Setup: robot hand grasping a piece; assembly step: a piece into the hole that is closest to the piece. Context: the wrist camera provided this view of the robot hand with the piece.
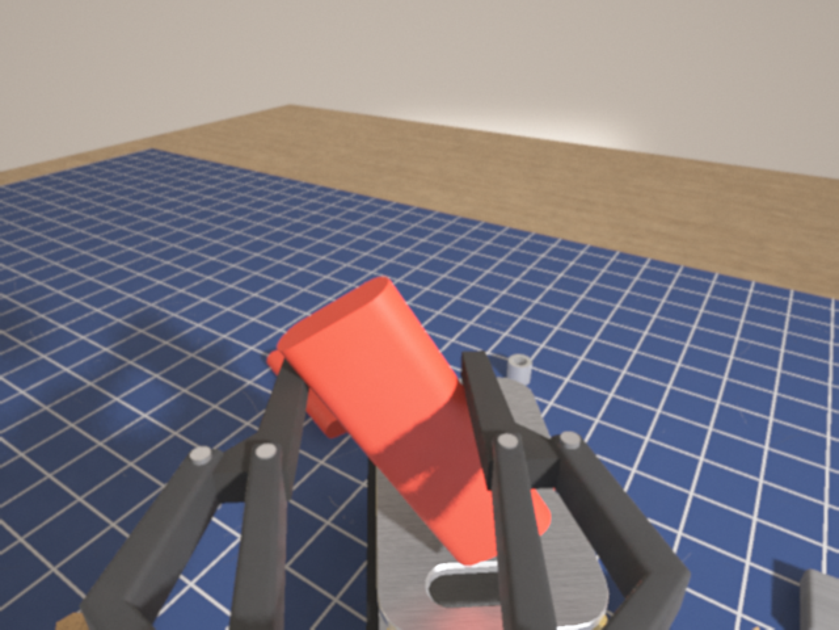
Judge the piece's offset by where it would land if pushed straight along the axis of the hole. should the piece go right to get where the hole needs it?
no
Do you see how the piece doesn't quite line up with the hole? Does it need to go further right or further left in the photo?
It needs to go further left.
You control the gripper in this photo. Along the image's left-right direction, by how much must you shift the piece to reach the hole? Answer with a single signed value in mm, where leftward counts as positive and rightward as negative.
+5.2 mm
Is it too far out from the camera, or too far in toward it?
Too far out from the camera, 8.1 mm.
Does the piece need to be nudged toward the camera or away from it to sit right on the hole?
Toward it
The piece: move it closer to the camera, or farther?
Closer
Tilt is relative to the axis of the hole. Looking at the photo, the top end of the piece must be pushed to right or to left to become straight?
right
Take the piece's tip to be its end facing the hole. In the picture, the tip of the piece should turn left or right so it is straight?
left
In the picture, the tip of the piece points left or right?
right
